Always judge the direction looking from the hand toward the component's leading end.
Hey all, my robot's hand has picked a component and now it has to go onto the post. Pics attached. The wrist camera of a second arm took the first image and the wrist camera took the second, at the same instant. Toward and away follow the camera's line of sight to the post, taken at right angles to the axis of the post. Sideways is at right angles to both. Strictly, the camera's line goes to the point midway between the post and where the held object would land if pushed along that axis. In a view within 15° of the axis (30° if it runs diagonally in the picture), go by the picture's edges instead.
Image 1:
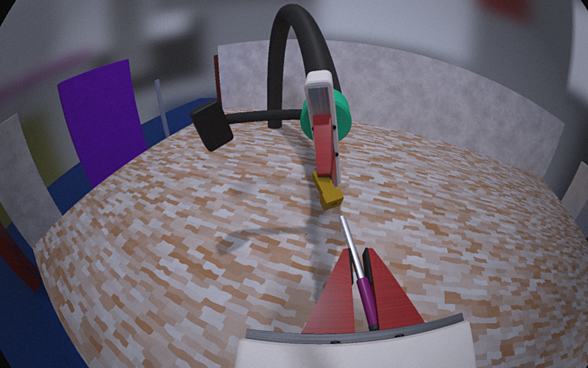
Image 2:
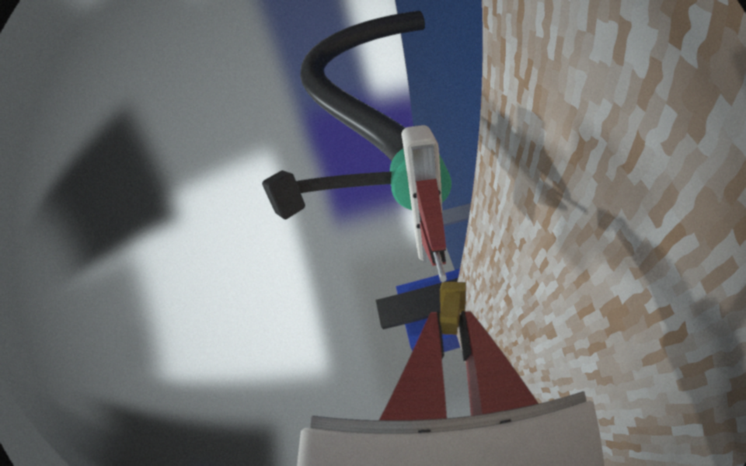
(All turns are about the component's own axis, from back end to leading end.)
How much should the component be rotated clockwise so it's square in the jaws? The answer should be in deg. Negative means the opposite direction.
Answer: 7.1
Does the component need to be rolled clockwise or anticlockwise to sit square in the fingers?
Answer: Clockwise
